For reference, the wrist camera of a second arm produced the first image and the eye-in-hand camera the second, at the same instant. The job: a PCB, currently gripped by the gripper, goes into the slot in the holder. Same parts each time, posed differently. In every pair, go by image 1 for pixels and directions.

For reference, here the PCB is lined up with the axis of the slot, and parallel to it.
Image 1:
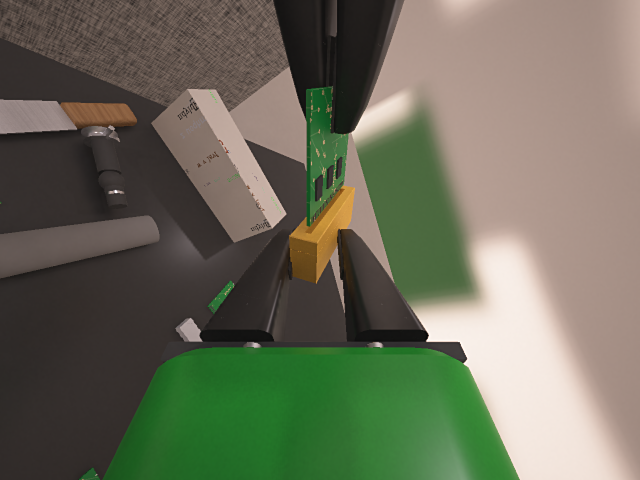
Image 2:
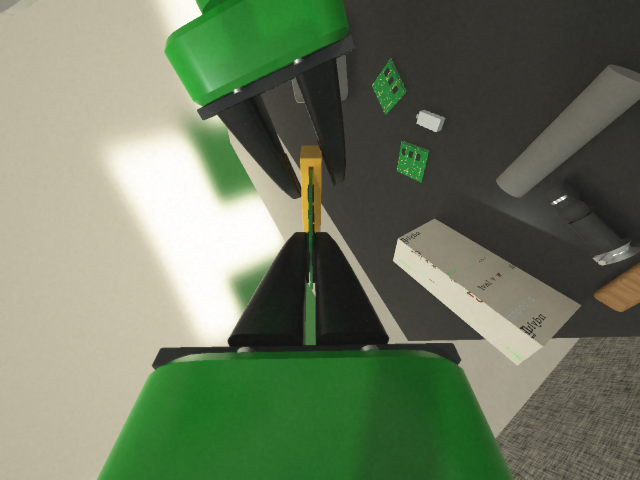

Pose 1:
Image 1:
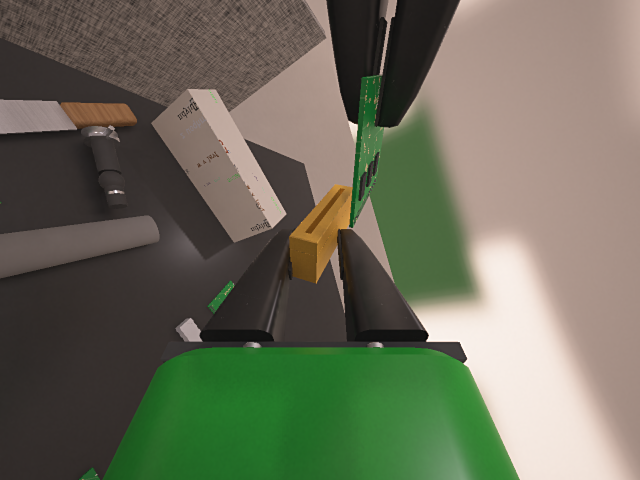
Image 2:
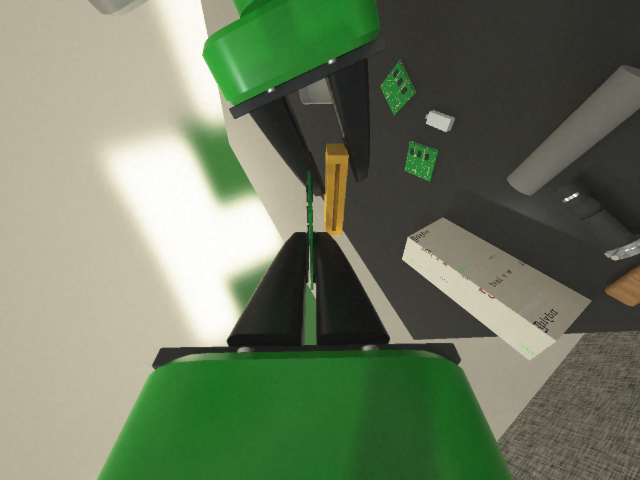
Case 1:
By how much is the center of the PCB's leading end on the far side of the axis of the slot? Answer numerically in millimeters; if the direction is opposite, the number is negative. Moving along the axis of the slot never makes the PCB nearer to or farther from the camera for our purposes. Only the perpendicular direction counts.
-3.5
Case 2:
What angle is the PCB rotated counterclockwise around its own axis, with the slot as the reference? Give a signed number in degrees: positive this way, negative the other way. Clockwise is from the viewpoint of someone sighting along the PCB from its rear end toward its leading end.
0
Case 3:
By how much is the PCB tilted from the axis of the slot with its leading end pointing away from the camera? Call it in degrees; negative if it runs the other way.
1
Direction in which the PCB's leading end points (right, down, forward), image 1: [0.00, 0.81, 0.59]
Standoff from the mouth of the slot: 7.1 mm

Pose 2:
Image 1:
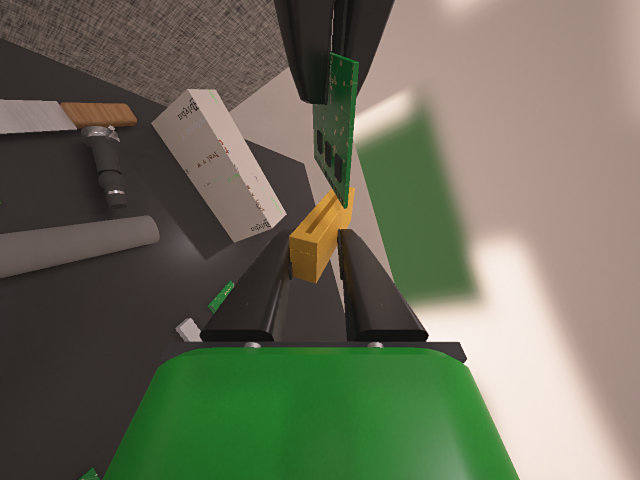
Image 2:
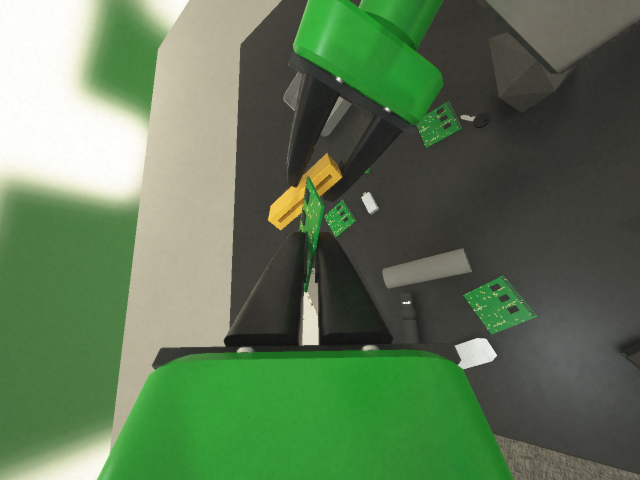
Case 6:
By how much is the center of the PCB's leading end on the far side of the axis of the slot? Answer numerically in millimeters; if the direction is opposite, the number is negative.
3.4
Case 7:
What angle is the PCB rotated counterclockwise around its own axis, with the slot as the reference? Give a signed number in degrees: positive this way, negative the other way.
37
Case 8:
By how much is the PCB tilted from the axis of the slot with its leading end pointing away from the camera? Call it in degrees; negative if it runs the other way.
8
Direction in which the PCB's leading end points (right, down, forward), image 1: [0.02, 0.72, 0.69]
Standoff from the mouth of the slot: 13.5 mm

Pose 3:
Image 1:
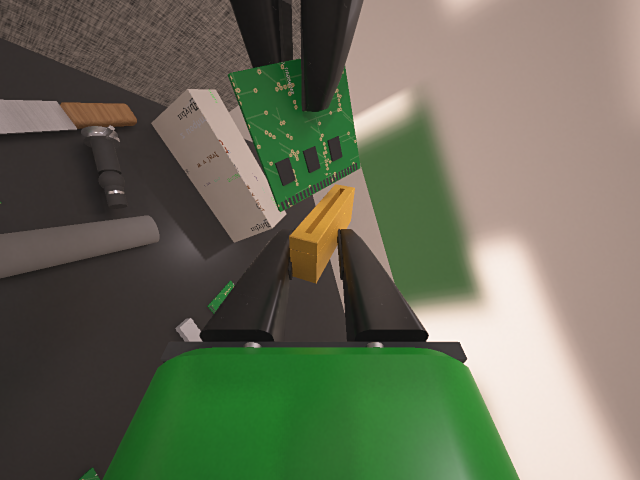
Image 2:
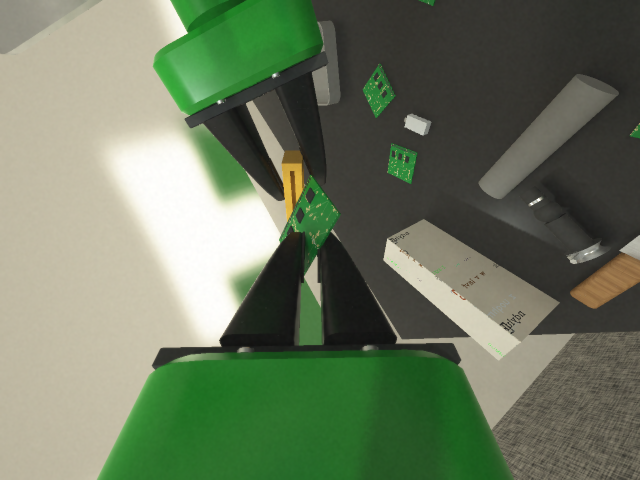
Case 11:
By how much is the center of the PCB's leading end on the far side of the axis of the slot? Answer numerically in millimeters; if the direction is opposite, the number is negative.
-4.1
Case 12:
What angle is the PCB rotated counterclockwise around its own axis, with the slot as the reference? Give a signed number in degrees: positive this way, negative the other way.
-28
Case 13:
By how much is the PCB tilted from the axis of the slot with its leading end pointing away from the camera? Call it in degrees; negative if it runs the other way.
-2
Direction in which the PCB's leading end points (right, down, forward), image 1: [0.24, 0.82, 0.52]
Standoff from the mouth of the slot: 12.3 mm
